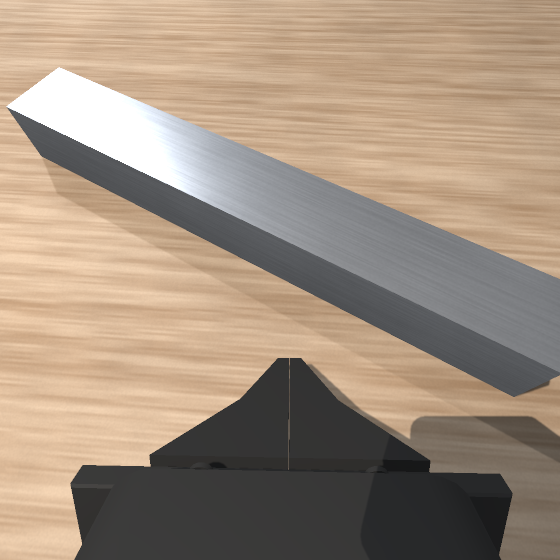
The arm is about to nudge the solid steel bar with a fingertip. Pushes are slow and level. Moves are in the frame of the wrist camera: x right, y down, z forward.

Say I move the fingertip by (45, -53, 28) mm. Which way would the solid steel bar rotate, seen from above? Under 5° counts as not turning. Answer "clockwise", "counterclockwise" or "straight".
counterclockwise

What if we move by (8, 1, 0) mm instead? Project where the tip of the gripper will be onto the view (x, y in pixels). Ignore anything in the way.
(313, 372)

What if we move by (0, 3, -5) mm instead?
(289, 382)
